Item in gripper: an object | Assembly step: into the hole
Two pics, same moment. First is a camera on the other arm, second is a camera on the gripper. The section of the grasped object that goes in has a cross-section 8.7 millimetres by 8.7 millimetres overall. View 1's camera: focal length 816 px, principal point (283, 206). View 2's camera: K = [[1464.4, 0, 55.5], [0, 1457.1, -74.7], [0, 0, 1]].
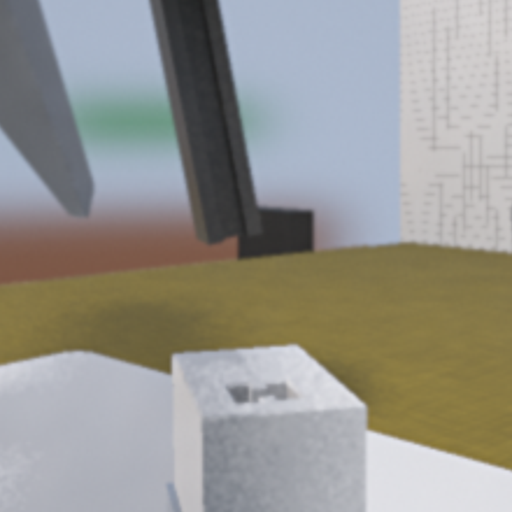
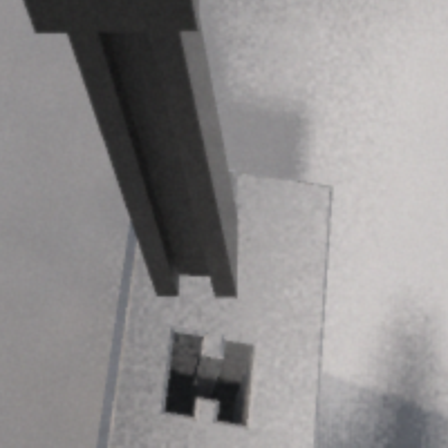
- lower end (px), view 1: (229, 236)
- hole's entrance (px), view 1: (263, 390)
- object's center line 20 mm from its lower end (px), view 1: (204, 111)
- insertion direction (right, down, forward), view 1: [0.01, 1.00, 0.06]
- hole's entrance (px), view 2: (210, 376)
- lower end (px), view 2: (197, 258)
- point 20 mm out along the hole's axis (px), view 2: (227, 319)
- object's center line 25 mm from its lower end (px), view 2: (172, 161)
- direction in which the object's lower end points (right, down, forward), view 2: [0.18, 0.56, 0.81]
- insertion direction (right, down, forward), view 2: [-0.01, 0.57, 0.82]
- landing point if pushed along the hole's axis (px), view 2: (180, 332)
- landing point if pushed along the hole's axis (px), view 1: (231, 384)

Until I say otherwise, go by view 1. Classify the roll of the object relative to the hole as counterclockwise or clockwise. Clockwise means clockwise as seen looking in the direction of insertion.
counterclockwise

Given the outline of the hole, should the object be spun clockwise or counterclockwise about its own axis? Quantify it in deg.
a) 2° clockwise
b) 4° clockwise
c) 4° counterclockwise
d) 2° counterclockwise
b

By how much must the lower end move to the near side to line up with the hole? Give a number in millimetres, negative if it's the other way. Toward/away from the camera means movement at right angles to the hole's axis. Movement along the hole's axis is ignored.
+4

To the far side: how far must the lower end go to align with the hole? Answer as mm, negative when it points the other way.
-4

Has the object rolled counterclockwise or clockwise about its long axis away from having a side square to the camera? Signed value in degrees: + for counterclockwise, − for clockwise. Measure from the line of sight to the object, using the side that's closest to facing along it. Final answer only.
+13

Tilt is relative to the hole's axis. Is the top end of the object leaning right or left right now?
Left

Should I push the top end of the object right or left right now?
Right

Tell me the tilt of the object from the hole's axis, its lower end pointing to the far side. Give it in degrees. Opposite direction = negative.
+4

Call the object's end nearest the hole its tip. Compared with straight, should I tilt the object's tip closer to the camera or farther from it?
Closer to the camera.
